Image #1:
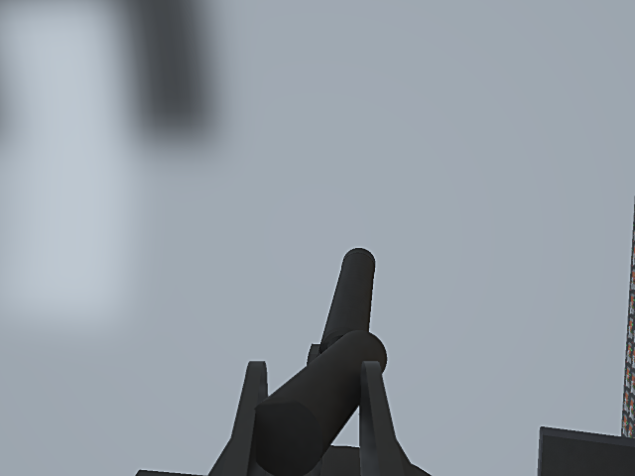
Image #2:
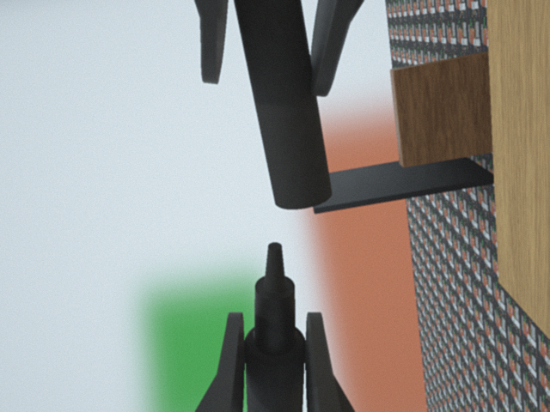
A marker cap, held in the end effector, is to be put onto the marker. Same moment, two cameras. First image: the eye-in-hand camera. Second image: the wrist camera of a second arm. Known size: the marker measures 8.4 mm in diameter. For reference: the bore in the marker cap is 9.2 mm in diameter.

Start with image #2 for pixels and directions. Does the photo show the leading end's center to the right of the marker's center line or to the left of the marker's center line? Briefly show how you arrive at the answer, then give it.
Leading end at (303, 199), marker at (275, 246)
Gap along the axis ≈ 3.3 mm
Pushed straight on, it lands at (303, 213)
Its miss has a component of 27.5 px to the right
Scale that way ≈ 5.34 px/mm
Offset = 27.5 / 5.34 = 5.1 mm
So: Right

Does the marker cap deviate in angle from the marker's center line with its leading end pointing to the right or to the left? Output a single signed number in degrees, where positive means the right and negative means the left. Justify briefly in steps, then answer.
Leading end at (303, 199)
30 mm back along its center line: (274, 39)
If it were straight, that would be at (308, 40)
The difference has a component of 34.4 px to the left
At about 5.93 px/mm, that's 34.4 / 5.93 = 5.8 mm
Its rear end leans asin(5.8 / 30) = 11° that way, so its leading end points to the right
So: 11

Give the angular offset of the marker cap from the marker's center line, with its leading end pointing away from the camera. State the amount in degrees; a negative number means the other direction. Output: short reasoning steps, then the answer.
If it were straight, the marker cap would be seen about 60° from end-on
It's seen about 70° from end-on
Its rear end leans 70 - 60 = 10° further from the camera, so its leading end points nearer to the camera
So: -10

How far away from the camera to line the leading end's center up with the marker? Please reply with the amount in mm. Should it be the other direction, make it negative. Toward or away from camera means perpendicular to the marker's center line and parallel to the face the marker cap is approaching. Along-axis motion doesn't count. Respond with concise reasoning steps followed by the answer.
Image #2: leading end at (303, 199), marker at (275, 246)
Image #1: leading end at (361, 356), marker at (335, 394)
Let g be the gap along the axis, d the offset away from image #2's camera, and s the offset to the right in image #2
s ≈ 5.2 mm
In image #2 it looks 9.1 mm out along the axis: 0.82 g + 0.57 d - 0.02 s = 9.1
In image #1 it looks -8.6 mm out along the axis: 0.49 g - 0.87 d - 0.09 s = -8.6
Solving: g = 3.4 mm, d = 11.3 mm
So: -11.3
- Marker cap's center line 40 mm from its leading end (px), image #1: (298, 422)
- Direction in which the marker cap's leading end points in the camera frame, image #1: [0.30, -0.05, 0.95]
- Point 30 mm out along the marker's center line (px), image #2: (275, 80)
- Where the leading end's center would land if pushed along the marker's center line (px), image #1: (361, 349)

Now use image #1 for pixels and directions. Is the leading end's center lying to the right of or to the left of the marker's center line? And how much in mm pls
Right, 4.3 mm

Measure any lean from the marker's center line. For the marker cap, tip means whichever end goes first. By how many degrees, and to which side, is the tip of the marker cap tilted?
12° to the right
